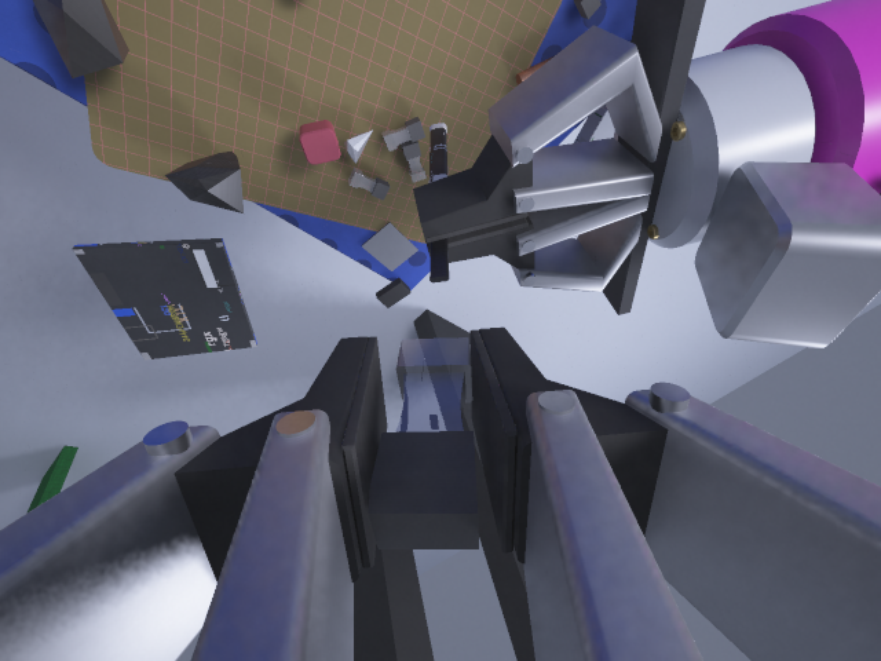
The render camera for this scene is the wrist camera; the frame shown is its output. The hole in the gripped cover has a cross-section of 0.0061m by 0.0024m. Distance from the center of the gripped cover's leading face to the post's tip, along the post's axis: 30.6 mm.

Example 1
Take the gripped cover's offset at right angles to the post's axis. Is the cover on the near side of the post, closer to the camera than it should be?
Yes

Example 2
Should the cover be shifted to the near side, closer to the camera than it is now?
No

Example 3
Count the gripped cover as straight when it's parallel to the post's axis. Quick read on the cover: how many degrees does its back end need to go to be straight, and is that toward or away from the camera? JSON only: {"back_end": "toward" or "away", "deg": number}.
{"back_end": "away", "deg": 9.4}

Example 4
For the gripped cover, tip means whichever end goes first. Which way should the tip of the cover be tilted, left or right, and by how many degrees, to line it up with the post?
Left, 3.0 degrees

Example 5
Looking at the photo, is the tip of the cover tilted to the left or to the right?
To the right.
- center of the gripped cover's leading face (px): (437, 356)
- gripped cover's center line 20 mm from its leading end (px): (432, 432)
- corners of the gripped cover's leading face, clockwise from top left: (400, 338), (470, 336), (471, 373), (407, 375)
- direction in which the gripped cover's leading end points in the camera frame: [0.03, -0.62, 0.79]
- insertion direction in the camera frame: [-0.02, -0.74, 0.67]
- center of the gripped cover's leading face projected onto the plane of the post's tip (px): (437, 267)
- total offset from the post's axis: 4.3 mm
